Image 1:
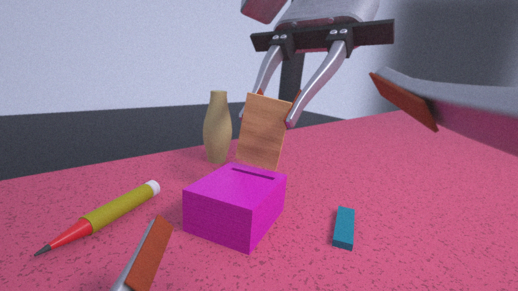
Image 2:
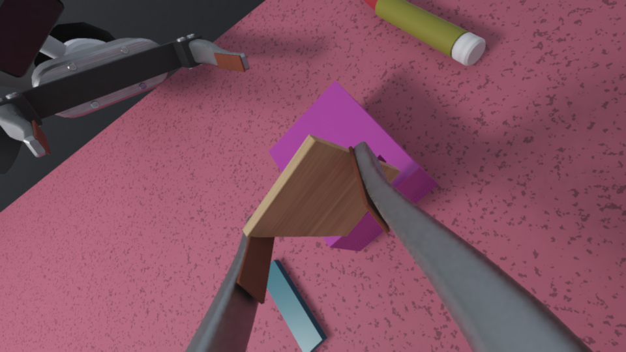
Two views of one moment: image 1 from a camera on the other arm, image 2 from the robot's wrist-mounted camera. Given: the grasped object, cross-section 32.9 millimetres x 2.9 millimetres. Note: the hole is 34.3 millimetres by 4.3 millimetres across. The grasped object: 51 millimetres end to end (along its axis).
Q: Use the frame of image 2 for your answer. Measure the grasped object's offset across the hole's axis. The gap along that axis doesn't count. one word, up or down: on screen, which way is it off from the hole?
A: down
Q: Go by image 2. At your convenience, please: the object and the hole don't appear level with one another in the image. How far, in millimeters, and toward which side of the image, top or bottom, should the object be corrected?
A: Toward the top, 2.3 mm
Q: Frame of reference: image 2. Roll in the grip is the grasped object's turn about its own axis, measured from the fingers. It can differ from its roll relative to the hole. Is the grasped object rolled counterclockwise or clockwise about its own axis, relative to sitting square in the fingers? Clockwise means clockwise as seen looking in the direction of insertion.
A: Counterclockwise
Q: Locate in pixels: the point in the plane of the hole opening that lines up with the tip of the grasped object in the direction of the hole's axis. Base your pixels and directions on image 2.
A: (373, 203)
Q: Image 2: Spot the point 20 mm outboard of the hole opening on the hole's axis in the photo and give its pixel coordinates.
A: (327, 175)
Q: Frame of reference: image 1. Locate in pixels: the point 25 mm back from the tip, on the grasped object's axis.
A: (262, 132)
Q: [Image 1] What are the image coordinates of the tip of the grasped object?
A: (255, 164)
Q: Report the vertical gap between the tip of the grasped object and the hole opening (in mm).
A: 3.1
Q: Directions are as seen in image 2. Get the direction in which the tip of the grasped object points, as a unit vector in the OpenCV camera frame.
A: [0.61, 0.15, 0.78]
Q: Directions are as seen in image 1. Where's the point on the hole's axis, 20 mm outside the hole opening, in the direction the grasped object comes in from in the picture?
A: (253, 147)
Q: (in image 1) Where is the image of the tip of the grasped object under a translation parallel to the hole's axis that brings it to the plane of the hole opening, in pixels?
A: (255, 167)
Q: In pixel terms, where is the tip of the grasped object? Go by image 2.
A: (370, 202)
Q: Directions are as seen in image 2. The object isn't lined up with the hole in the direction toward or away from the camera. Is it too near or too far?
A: Too near
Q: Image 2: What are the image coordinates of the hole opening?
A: (352, 187)
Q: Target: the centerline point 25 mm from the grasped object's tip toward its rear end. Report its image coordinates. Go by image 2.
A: (333, 196)
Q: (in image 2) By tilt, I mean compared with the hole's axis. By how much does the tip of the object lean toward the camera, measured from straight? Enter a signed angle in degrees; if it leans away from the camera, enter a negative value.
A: 1.9°
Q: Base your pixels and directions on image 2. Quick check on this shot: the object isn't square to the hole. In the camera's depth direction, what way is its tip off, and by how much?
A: Toward the camera, 1.9°
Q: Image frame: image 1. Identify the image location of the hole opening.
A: (251, 173)
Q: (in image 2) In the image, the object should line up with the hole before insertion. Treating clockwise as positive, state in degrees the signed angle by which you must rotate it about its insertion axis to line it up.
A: +5.5°
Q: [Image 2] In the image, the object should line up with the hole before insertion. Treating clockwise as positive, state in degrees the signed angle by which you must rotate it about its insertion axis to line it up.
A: +5.5°
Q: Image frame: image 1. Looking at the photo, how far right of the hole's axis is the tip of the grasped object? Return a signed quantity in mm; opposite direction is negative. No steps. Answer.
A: 2.0
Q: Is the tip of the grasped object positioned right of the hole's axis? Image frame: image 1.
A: Yes
